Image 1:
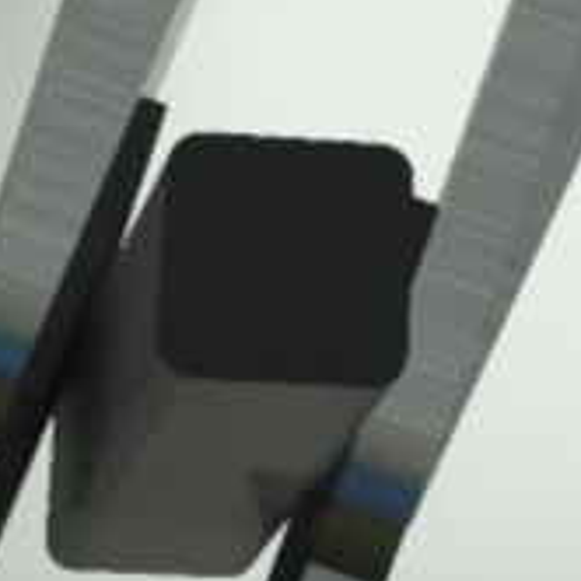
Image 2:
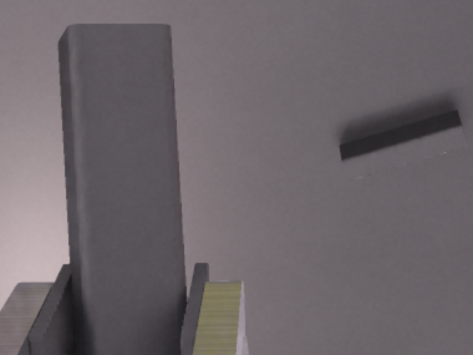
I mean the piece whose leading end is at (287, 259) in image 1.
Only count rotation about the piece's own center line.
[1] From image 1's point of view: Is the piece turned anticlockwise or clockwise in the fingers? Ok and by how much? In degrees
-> Anticlockwise, 18 degrees

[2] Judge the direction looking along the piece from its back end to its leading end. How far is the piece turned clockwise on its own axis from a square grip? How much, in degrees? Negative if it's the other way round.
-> 18

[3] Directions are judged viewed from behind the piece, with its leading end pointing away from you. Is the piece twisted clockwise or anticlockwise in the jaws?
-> Clockwise

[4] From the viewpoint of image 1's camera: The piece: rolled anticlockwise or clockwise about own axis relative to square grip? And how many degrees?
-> Anticlockwise, 18 degrees
